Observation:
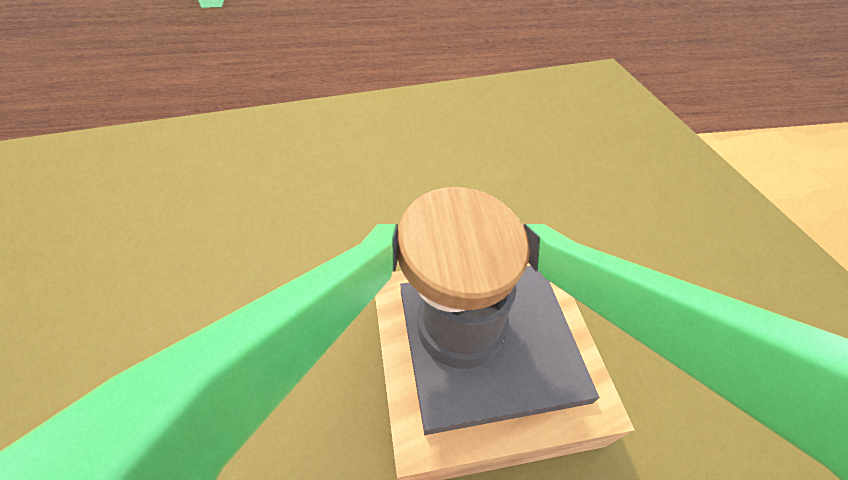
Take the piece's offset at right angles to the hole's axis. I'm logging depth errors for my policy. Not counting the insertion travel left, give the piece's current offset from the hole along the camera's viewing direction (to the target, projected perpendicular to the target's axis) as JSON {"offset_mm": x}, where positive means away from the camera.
{"offset_mm": -4.0}

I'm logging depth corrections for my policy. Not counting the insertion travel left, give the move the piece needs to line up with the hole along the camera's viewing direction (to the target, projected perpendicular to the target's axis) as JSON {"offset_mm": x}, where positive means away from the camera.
{"offset_mm": 4.0}

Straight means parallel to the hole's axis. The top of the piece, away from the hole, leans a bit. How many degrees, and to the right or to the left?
6° to the right

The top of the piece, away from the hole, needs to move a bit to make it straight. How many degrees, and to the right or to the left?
6° to the left

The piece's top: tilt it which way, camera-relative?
Away from the camera.

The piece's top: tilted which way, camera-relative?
Toward the camera.

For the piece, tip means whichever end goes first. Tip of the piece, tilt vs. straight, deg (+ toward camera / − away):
-3°

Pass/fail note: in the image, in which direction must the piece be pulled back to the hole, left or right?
Right
